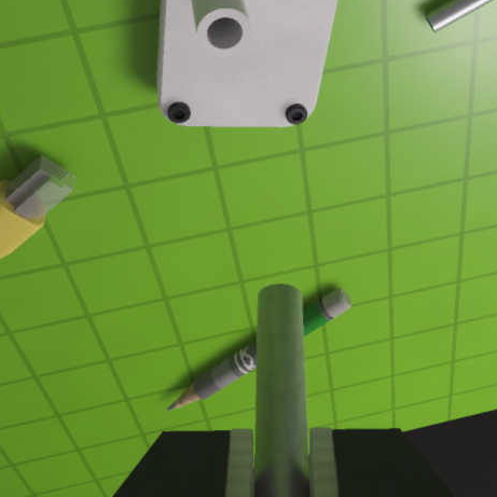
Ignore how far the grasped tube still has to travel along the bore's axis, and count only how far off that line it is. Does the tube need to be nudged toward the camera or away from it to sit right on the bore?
Toward it
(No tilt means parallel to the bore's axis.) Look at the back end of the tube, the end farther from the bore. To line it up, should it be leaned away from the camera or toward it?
Toward it
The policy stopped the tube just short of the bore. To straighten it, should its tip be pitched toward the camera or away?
Its tip should be pitched away from the camera.
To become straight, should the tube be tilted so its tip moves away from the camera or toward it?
It should be tilted so its tip moves away from the camera.
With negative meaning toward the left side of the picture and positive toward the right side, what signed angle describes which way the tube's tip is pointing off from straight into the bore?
+10°
